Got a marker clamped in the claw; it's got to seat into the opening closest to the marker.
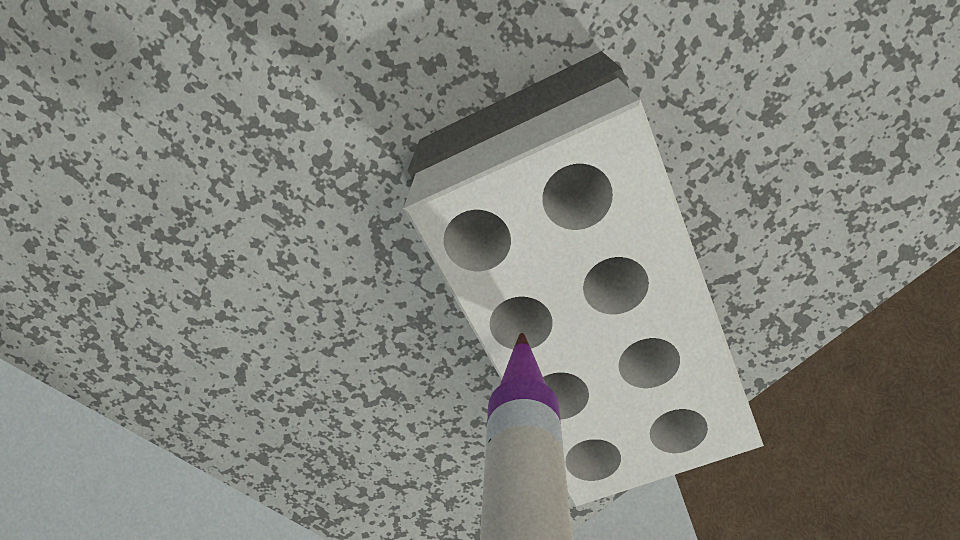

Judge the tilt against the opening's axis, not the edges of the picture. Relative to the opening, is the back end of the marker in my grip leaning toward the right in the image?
No
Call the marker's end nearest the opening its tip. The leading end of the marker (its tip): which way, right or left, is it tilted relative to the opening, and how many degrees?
Right, 2°
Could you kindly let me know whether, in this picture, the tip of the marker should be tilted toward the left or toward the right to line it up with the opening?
The tip should be tilted toward the left.
